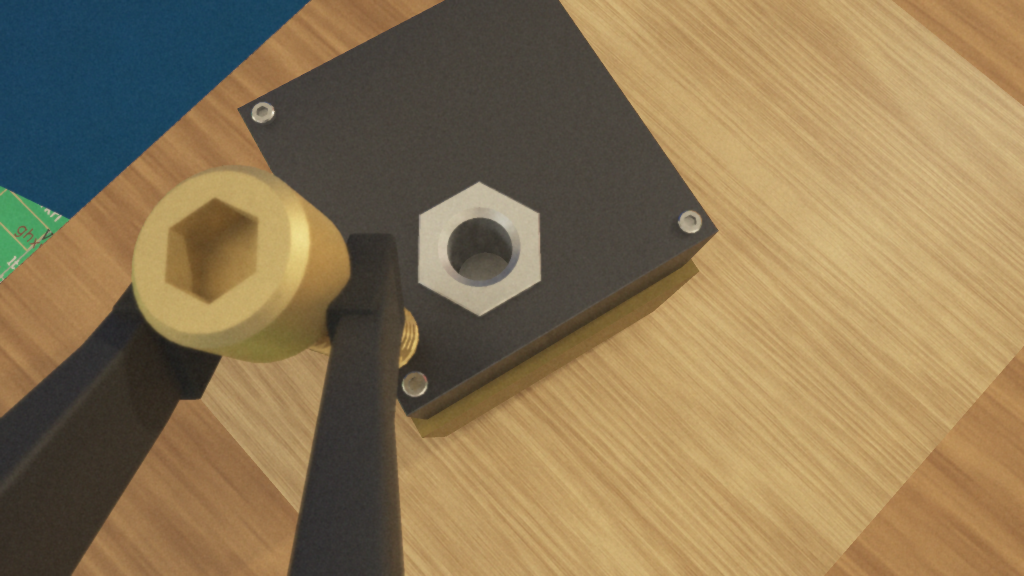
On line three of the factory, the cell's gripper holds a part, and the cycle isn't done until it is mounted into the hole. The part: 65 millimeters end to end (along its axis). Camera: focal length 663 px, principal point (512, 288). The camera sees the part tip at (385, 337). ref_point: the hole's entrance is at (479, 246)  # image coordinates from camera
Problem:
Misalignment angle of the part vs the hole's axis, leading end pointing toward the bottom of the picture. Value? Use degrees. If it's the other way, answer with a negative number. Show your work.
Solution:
Leading end at (385, 337)
50 mm back along its center line: (270, 279)
If it were straight, that would be at (320, 289)
The difference has a component of 11.0 px toward the top of the picture
At about 6.64 px/mm, that's 11.0 / 6.64 = 1.7 mm
Its tail end leans asin(1.7 / 50) = 2° that way, so its leading end points toward the bottom of the picture
Final answer: 2
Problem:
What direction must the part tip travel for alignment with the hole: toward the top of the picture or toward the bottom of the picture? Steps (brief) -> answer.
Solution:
Leading end at (385, 337), hole at (479, 246)
Gap along the axis ≈ 11.2 mm
Pushed straight in, it lands at (394, 344)
Its miss has a component of 97.8 px toward the bottom of the picture
Scale that way ≈ 4.07 px/mm
Offset = 97.8 / 4.07 = 24.0 mm
Final answer: Up
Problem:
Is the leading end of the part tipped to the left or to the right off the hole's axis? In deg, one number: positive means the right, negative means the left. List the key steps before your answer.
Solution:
Leading end at (385, 337)
50 mm back along its center line: (270, 279)
If it were straight, that would be at (320, 289)
The difference has a component of 52.1 px to the left
At about 6.78 px/mm, that's 52.1 / 6.78 = 7.7 mm
Its tail end leans asin(7.7 / 50) = 9° that way, so its leading end points to the right
Final answer: 9
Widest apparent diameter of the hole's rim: 66 px
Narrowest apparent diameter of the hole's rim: 63 px
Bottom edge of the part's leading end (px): (383, 370)
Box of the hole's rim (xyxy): [446, 215, 512, 278]
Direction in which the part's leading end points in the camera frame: [0.16, 0.24, 0.96]
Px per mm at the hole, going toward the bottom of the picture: 3.9
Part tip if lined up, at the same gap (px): (476, 233)
